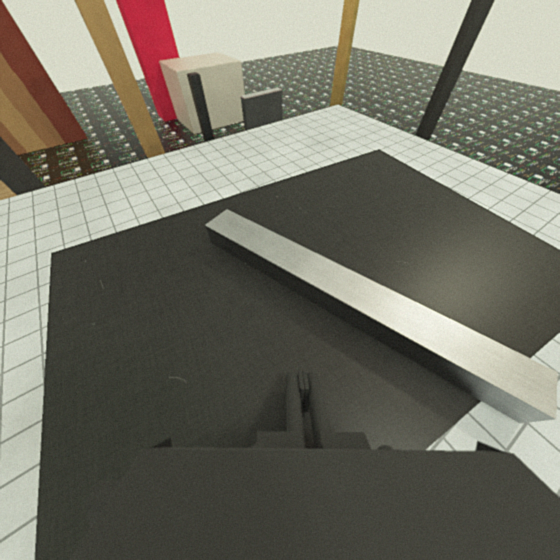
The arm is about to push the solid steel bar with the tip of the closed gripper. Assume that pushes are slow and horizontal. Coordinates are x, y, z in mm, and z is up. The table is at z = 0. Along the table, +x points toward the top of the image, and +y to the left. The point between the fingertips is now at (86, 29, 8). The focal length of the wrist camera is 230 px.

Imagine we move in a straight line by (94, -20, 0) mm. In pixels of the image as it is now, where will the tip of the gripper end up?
(320, 254)

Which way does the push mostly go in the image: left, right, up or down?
up

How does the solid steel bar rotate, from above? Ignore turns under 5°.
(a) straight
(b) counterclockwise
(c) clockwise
c
